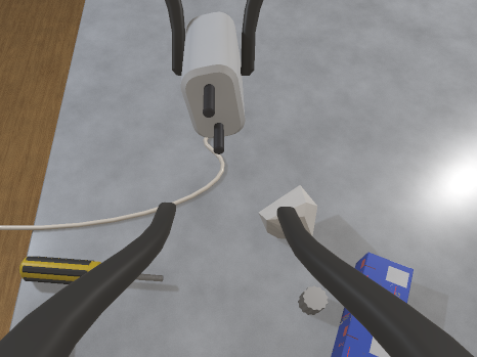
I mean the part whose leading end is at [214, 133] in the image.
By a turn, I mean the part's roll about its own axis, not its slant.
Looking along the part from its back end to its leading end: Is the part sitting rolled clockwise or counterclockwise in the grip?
Clockwise

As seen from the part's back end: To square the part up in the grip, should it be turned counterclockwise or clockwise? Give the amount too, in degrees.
Counterclockwise, 13°

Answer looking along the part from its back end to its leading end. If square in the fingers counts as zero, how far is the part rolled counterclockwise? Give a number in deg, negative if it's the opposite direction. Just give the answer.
-13

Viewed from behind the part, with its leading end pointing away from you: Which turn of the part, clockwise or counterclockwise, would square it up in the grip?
Counterclockwise
